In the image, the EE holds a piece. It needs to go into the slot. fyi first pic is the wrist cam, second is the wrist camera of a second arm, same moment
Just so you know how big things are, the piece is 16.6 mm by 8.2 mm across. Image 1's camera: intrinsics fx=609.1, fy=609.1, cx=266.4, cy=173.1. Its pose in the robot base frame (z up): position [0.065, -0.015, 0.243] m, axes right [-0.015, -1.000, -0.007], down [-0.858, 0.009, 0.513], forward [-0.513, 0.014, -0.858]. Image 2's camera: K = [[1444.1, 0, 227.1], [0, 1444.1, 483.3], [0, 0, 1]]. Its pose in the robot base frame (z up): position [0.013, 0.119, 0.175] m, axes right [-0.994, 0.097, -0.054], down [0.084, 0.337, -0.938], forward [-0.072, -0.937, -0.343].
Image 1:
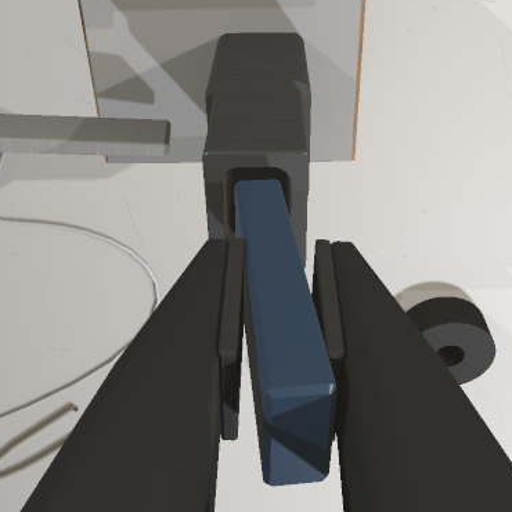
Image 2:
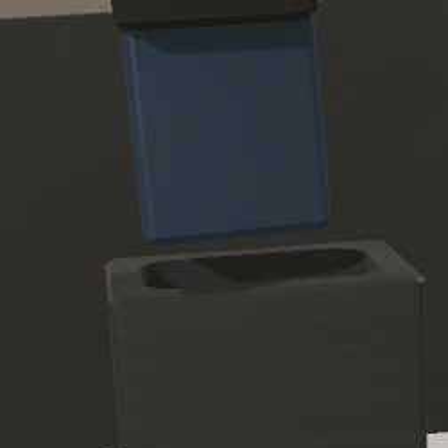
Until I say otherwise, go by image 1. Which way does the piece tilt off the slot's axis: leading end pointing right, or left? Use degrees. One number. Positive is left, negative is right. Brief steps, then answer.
Leading end at (257, 217)
30 mm back along its center line: (278, 332)
If it were straight, that would be at (252, 339)
The difference has a component of 26.0 px right
At about 7.1 px/mm, that's 26.0 / 7.1 = 3.7 mm
Its rear end leans asin(3.7 / 30) = 7° that way, so its leading end points left
=> 7

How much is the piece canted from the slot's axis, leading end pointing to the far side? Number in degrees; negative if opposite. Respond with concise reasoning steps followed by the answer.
Leading end at (257, 217)
30 mm back along its center line: (278, 332)
If it were straight, that would be at (252, 339)
The difference has a component of 6.6 px to the near side
At about 5.12 px/mm, that's 6.6 / 5.12 = 1.3 mm
Its rear end leans asin(1.3 / 30) = 2° that way, so its leading end points to the far side
=> 2

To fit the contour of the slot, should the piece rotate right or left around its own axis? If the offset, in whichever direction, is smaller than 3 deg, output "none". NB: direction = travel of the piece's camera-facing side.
none

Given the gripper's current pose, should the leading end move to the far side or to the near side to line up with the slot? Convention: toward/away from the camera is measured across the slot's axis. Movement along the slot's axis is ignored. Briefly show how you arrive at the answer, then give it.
Image 1: leading end at (257, 217), slot at (256, 215)
Image 2: leading end at (236, 235), slot at (257, 267)
Let g be the gap along the axis, d the offset away from image 1's camera, and s the offset to the right in image 1
s ≈ 0.0 mm
In image 1 it looks 0.3 mm out along the axis: 0.57 g + 0.82 d = 0.3
In image 2 it looks 2.9 mm out along the axis: 0.98 g + 0.01 d + 0.2 s = 2.9
Solving: g = 3.0 mm, d = -1.7 mm
=> Far side
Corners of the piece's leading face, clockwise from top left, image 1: (238, 182), (275, 180), (274, 250), (239, 252)
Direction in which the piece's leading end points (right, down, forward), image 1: [-0.12, -0.48, 0.87]
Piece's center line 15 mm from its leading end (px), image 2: (219, 64)
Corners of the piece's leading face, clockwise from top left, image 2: (153, 242), (315, 225), (323, 228), (153, 247)
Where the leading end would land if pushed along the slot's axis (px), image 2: (238, 268)
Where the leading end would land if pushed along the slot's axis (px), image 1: (257, 208)

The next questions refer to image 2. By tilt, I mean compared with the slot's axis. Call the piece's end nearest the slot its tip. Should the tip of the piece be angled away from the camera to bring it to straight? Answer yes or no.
yes

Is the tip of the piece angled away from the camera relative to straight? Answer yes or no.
no
